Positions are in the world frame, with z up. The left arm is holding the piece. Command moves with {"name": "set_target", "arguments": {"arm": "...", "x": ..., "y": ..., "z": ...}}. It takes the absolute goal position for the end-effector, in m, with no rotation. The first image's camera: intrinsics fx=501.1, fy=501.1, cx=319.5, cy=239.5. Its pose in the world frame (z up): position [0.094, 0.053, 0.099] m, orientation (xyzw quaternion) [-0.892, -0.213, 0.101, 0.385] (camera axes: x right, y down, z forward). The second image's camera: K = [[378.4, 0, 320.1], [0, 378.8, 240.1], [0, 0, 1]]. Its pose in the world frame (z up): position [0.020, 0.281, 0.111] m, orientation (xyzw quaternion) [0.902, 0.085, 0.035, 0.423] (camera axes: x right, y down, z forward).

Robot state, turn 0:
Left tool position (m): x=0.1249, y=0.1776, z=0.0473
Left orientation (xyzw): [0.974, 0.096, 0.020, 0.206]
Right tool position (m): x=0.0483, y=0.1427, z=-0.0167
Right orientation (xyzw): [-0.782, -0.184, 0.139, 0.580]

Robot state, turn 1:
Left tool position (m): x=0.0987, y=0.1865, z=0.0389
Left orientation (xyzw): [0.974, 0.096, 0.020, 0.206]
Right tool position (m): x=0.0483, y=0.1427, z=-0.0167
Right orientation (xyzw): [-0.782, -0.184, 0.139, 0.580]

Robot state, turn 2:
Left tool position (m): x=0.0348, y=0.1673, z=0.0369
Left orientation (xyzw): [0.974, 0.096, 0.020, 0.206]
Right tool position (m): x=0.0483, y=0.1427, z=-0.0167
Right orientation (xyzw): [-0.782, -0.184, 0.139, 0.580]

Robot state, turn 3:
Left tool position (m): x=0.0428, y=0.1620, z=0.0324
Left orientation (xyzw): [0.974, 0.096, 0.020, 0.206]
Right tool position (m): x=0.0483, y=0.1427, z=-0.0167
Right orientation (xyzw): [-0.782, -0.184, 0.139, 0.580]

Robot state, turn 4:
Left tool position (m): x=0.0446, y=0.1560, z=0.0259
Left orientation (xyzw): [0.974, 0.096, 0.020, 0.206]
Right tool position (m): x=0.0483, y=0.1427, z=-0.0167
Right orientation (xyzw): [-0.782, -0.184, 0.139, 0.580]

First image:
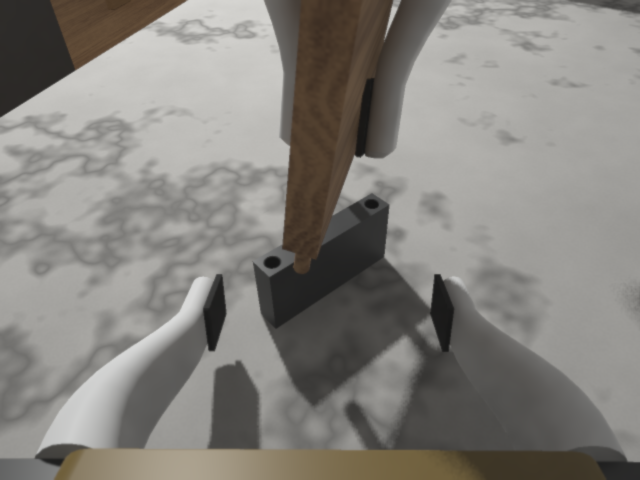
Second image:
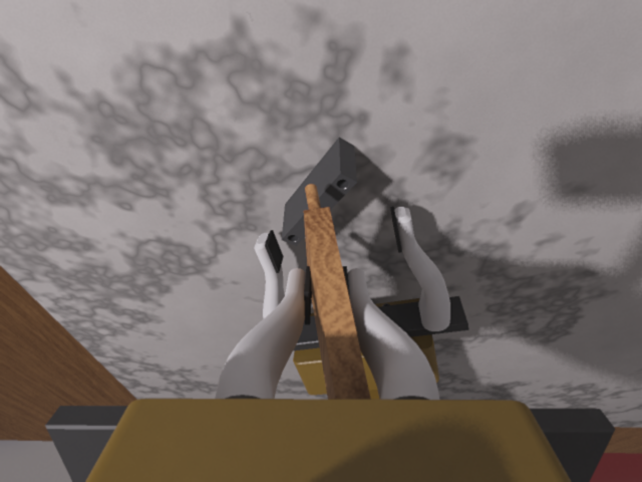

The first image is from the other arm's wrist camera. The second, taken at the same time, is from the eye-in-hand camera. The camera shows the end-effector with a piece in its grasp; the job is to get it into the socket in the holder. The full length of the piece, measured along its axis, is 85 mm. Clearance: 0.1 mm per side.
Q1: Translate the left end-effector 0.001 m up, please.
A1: {"name": "set_target", "arguments": {"arm": "left", "x": 0.0446, "y": 0.1560, "z": 0.0269}}
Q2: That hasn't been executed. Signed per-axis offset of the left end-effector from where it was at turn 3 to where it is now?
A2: x=0.0018, y=-0.0060, z=-0.0065
